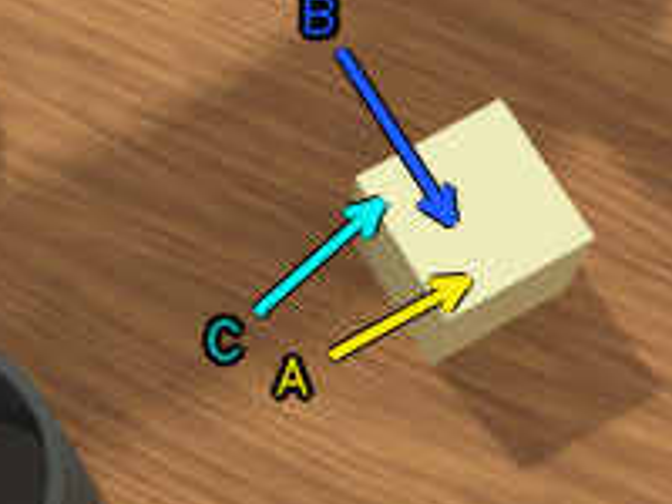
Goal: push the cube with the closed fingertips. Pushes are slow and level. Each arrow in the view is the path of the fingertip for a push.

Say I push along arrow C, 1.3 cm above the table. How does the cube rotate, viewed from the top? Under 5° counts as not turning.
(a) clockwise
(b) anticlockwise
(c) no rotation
a
